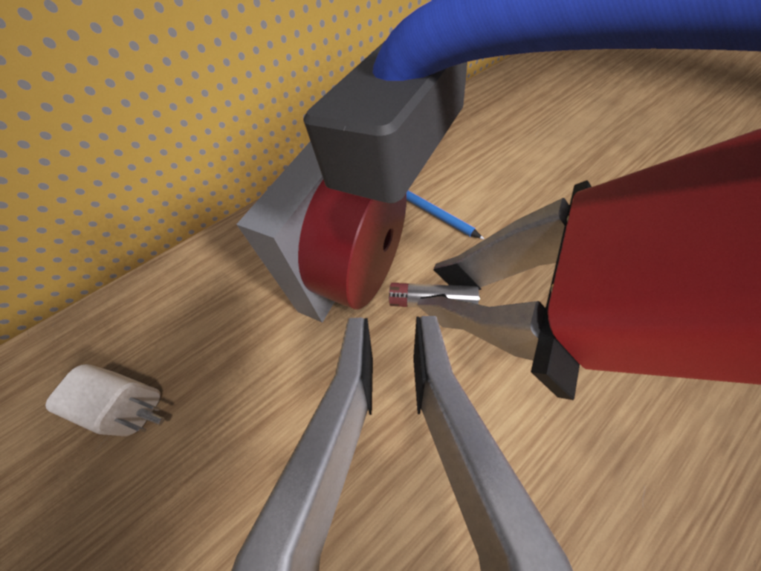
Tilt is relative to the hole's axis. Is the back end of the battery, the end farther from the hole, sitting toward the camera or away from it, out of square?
Away from it
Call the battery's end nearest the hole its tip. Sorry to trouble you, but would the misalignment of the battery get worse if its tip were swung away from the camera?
No
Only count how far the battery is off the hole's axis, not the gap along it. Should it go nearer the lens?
No
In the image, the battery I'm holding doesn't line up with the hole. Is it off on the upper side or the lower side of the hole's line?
lower
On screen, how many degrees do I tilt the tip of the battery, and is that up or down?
17°, up
